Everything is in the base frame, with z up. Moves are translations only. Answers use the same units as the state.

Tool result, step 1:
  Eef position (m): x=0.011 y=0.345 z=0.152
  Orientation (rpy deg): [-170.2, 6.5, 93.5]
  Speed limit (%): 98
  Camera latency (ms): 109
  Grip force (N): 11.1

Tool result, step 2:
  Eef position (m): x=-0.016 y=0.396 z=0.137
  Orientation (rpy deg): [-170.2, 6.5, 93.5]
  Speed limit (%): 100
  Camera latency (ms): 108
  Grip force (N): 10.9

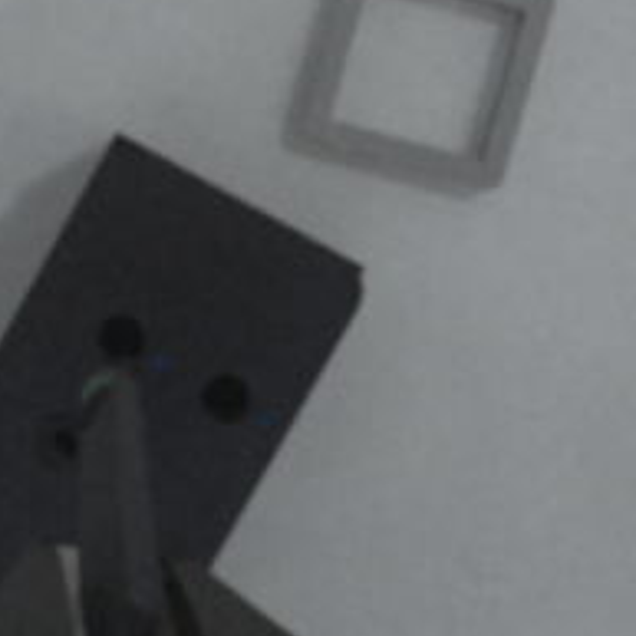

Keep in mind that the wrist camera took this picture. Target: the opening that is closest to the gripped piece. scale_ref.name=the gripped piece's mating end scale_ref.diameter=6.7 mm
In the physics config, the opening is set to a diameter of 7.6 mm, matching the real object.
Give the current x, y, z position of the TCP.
x=-0.016 y=0.396 z=0.137

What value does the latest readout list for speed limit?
100%
